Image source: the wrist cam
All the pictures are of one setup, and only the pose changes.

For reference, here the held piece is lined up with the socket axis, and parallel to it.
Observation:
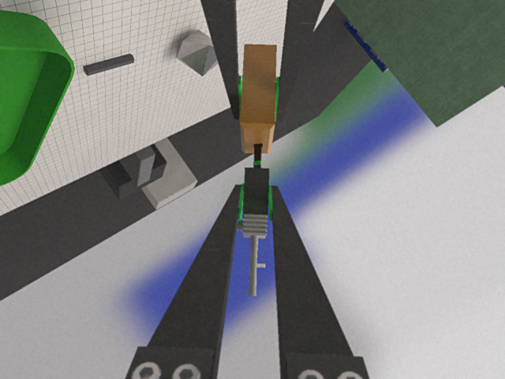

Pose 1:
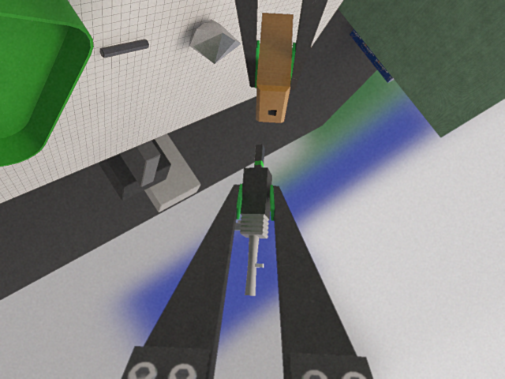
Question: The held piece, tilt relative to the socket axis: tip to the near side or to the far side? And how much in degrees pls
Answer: 0°
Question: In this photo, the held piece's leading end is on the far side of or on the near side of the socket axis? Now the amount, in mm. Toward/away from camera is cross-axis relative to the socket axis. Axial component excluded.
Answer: 0.3 mm to the near side
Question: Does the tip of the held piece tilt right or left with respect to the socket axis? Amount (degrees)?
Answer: 0°
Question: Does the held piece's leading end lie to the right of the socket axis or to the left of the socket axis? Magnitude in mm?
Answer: 5.3 mm left
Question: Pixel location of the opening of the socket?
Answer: [272, 112]

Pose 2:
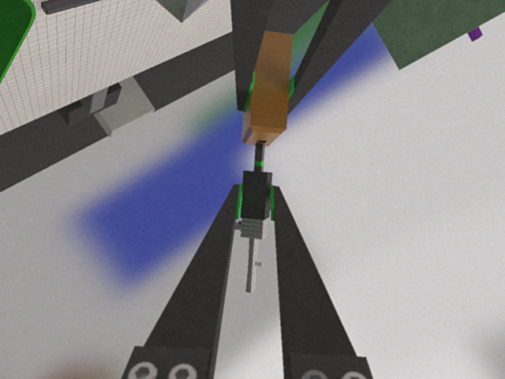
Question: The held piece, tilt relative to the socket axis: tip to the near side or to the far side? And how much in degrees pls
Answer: 6° to the near side
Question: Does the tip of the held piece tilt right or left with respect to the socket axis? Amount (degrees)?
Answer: 0°
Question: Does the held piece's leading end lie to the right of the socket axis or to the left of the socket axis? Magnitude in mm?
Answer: 0.5 mm left
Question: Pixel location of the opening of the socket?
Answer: [261, 141]

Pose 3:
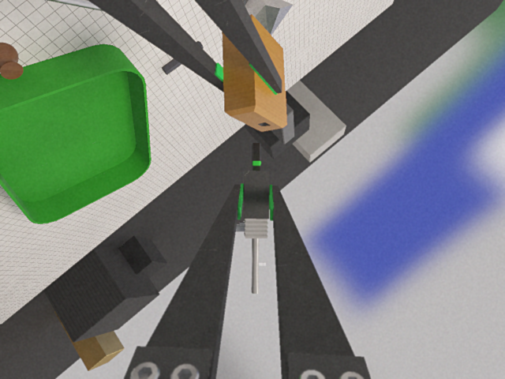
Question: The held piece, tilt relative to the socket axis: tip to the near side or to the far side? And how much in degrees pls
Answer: 6° to the near side
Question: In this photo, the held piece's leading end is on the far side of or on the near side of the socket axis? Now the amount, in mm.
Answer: 1.7 mm to the far side
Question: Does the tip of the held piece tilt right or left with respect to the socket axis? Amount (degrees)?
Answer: 3° right
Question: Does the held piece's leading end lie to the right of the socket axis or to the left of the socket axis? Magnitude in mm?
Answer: 4.2 mm left
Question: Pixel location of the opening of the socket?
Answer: [263, 124]

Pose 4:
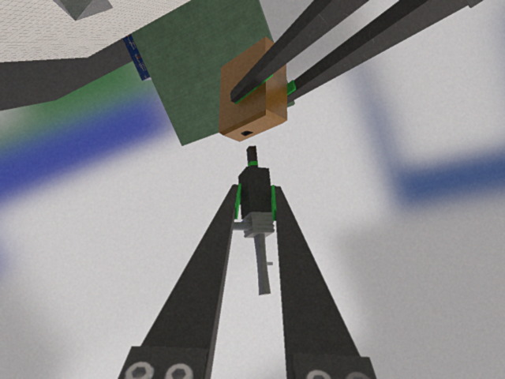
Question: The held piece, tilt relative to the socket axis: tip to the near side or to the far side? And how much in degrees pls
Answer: 4° to the far side
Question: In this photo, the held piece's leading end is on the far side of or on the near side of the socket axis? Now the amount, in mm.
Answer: 2.8 mm to the near side
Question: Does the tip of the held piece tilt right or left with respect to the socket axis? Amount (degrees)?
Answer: 5° left
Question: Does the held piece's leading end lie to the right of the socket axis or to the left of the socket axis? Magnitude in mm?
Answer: 2.5 mm right
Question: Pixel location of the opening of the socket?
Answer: [246, 133]

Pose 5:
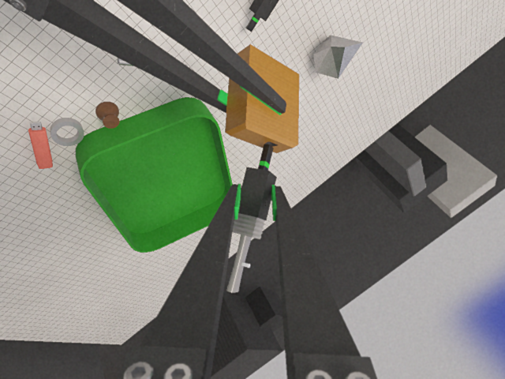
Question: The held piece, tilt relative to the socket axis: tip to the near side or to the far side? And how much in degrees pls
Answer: 7° to the near side
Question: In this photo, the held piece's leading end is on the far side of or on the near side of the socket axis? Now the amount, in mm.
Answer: 0.9 mm to the near side
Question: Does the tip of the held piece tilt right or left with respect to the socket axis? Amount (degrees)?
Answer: 12° right
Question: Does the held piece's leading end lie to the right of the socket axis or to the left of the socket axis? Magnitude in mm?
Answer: 1.0 mm left
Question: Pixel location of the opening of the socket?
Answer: [270, 144]

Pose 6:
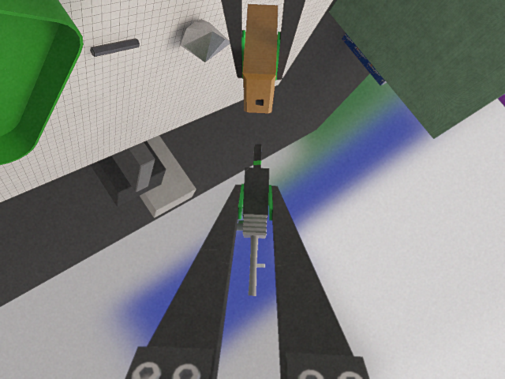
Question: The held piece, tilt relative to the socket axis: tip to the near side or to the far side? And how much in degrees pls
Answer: 2° to the near side
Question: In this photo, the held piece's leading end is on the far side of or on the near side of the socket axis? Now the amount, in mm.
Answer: 1.1 mm to the near side
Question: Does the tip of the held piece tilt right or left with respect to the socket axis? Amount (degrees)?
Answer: 1° left
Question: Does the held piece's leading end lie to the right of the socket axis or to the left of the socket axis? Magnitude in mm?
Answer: 0.4 mm right
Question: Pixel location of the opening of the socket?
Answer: [259, 102]

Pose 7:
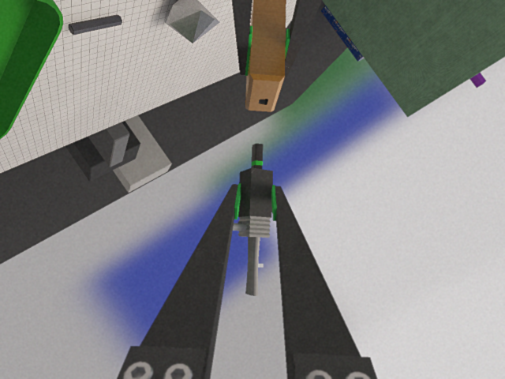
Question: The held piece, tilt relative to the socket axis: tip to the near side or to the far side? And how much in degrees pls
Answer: 4° to the near side
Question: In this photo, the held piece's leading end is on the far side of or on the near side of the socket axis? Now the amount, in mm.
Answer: 2.3 mm to the far side
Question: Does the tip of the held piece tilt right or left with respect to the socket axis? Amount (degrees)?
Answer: 0°
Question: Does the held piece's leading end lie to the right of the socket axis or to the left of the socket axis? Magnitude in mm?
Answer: 2.4 mm left
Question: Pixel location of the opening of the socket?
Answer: [263, 101]
